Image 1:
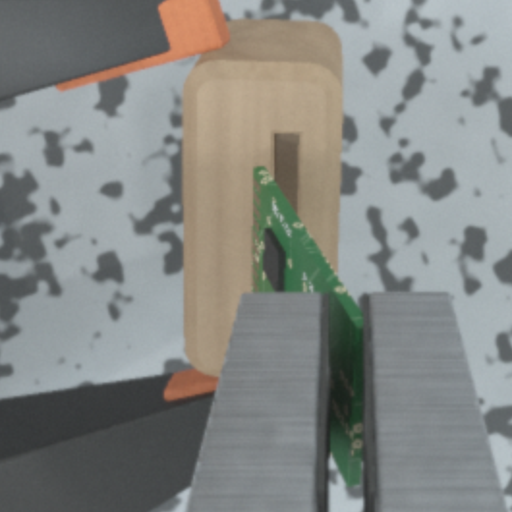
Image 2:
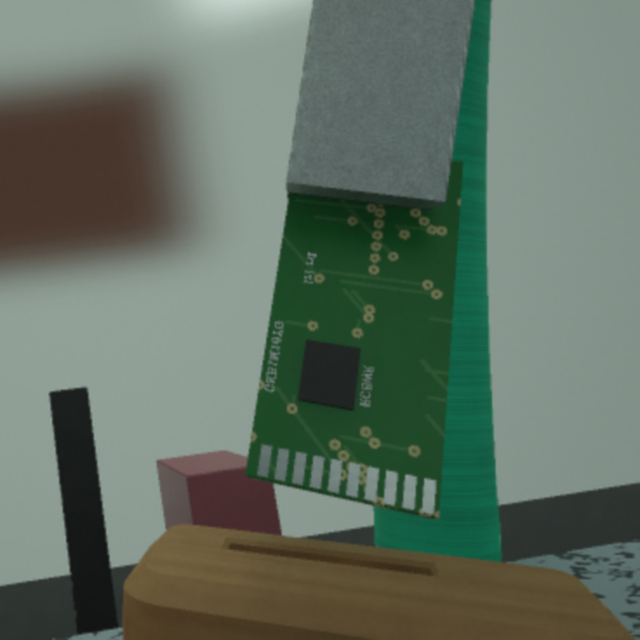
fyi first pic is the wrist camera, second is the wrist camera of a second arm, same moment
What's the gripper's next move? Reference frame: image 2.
Swing the held module's back end 7° left and 19° to the near side, pivoting on its tip. Move the held module 1.3 mm left and 3.7 mm to the far side. Then slide it straight in.
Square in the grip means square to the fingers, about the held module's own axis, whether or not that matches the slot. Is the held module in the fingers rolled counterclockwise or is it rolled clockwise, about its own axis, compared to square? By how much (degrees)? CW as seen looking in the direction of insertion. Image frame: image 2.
3° clockwise
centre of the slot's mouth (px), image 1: [285, 208]
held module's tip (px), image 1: [257, 233]
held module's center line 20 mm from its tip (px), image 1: [296, 300]
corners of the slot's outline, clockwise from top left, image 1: [274, 134], [299, 134], [295, 280], [272, 279]
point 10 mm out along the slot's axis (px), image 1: [282, 230]
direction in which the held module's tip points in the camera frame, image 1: [-0.32, -0.38, 0.87]
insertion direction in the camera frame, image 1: [0.00, -0.27, 0.96]
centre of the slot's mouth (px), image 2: [326, 555]
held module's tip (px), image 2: [337, 497]
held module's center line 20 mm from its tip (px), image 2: [356, 331]
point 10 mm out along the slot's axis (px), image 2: [326, 469]
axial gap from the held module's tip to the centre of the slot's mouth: 7.8 mm
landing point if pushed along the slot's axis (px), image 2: [337, 567]
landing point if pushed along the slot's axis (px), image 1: [261, 215]
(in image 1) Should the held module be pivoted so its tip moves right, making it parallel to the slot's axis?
yes
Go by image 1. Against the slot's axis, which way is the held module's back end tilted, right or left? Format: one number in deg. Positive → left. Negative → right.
-19
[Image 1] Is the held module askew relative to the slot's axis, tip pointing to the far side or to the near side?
near side
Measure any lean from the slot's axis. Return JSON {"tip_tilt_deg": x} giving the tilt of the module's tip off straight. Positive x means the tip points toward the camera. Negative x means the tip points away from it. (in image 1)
{"tip_tilt_deg": 4}
